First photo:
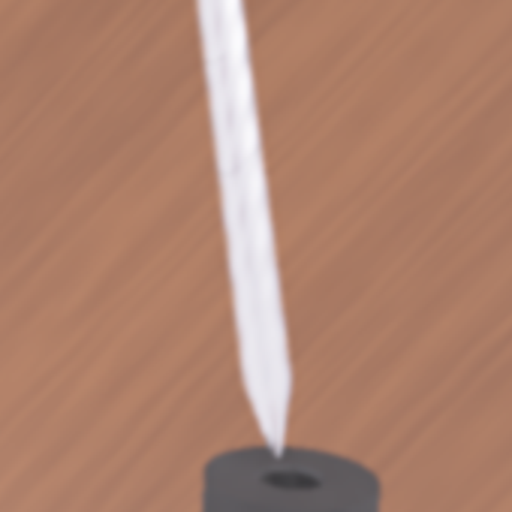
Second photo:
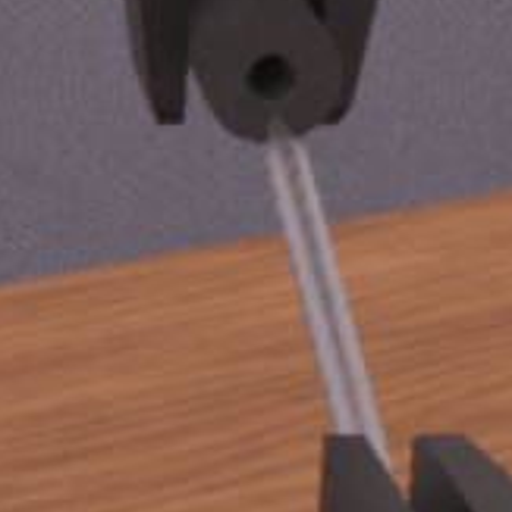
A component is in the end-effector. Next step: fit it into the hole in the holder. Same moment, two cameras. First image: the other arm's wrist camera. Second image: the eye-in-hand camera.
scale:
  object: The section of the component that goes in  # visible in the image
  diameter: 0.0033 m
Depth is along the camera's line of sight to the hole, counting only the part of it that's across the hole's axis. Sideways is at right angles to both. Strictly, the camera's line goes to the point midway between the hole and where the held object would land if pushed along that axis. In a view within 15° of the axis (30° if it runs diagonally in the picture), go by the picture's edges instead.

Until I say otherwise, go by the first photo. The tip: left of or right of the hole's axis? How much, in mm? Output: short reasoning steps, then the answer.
Tip at [276, 456], hole at [291, 476]
Gap along the axis ≈ 0.3 mm
Pushed straight in, it lands at [276, 460]
Its miss has a component of 15.5 px left
Scale that way ≈ 15.71 px/mm
Offset = 15.5 / 15.71 = 1.0 mm
Answer: left, 1.0 mm
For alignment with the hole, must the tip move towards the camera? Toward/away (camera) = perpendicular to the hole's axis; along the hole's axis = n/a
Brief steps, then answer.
The first photo: tip at [276, 456], hole at [291, 476]
The second photo: tip at [273, 114], hole at [272, 79]
Let g be the gap along the axis, d the offset away from the first photo's camera, and s the offset to the right in the first photo
s ≈ -1.0 mm
In the first photo it looks 1.2 mm out along the axis: 0.93 g + 0.36 d = 1.2
In the second photo it looks -1.3 mm across the axis (right is positive): -0.71 d - 0.71 s = -1.3
Solving: g = 0.2 mm, d = 2.8 mm
Answer: yes
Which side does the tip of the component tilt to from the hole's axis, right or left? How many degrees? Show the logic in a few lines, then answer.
Tip at [276, 456]
30 mm back along its center line: [222, 27]
If it were straight, that would be at [294, 12]
The difference has a component of 75.0 px left
At about 15.33 px/mm, that's 75.0 / 15.33 = 4.9 mm
Its rear end leans asin(4.9 / 30) = 9° that way, so its tip points right
Answer: right, 9°
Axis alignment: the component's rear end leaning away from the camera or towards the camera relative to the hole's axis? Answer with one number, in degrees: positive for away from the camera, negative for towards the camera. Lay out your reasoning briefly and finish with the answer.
If it were straight, the component would be seen about 69° from end-on
It's seen about 94° from end-on
Its rear end leans 94 - 69 = 25° away from the camera, so its tip points towards the camera
Answer: 25
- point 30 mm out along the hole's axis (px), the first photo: [309, 23]
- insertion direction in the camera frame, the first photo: [0.01, 0.98, 0.19]
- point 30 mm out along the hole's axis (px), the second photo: [357, 234]
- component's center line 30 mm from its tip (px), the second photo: [355, 424]
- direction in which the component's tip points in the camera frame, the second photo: [-0.06, -0.70, 0.71]
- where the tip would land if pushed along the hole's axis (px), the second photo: [273, 113]
